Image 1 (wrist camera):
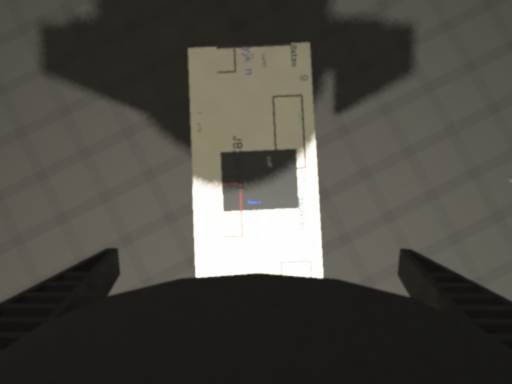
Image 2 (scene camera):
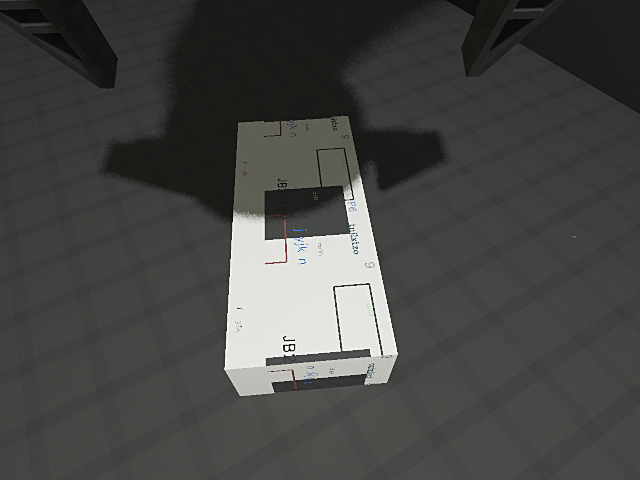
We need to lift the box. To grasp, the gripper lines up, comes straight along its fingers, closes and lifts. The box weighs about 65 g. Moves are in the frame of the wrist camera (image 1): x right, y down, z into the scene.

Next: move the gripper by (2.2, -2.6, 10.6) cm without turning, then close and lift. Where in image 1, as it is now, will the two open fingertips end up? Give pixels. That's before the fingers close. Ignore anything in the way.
(223, 179) and (376, 179)

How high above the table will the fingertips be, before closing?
1.4 cm

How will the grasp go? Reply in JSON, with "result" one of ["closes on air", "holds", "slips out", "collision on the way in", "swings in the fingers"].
{"result": "collision on the way in"}

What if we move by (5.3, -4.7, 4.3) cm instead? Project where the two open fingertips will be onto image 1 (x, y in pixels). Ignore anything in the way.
(292, 120) and (502, 120)

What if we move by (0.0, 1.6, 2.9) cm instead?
(144, 292) and (372, 293)

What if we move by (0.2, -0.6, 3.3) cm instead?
(152, 229) and (374, 230)

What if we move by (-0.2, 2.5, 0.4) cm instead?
(116, 344) and (388, 345)

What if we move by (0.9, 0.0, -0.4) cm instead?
(147, 263) and (437, 264)

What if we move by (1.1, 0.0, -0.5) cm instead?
(152, 263) and (443, 264)

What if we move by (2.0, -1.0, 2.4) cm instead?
(199, 220) and (435, 221)
